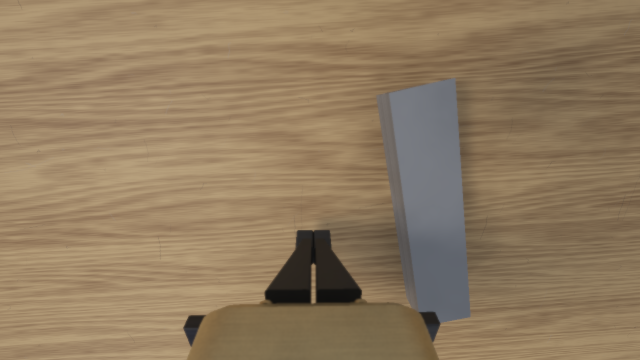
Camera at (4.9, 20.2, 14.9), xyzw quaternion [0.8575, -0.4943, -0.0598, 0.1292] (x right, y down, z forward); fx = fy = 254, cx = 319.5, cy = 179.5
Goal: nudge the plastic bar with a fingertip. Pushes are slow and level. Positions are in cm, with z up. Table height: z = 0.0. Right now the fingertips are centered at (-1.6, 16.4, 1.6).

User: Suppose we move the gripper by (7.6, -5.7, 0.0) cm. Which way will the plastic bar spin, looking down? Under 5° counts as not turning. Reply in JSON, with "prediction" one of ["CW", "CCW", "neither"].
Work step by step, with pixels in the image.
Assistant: The push goes from (313, 238) to (469, 177).
In the image, it goes mostly right.
The center of mass is at (425, 211).
The push's line passes above the center of mass.
Pushing right, above the center of mass, turns it clockwise.
Answer: {"prediction": "CW"}
